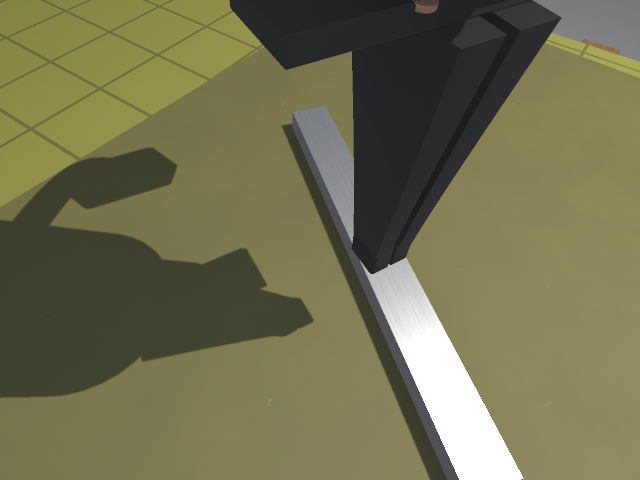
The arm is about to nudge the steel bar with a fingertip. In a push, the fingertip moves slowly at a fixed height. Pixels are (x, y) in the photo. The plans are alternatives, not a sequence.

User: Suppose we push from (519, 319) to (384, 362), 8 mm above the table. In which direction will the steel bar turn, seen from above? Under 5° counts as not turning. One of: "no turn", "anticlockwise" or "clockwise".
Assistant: clockwise

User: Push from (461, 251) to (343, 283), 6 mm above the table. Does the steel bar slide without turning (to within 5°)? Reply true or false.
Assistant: false

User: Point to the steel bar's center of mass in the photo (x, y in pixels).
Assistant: (374, 252)

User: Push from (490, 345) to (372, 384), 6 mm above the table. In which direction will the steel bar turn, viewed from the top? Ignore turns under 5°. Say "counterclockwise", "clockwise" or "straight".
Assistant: clockwise

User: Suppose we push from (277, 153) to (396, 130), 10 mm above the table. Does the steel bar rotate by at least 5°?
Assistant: Yes

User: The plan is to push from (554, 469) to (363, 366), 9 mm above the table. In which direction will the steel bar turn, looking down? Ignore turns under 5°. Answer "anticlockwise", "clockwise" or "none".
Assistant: clockwise

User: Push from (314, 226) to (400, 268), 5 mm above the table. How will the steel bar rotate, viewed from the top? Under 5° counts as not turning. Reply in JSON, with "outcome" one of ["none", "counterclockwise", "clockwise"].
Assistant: {"outcome": "none"}

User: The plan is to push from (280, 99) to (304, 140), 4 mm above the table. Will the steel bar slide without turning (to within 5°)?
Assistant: Yes

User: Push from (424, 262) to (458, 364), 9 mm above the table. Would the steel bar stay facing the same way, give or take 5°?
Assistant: Yes.

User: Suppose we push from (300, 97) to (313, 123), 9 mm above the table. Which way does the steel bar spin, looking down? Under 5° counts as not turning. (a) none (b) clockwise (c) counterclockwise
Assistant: a
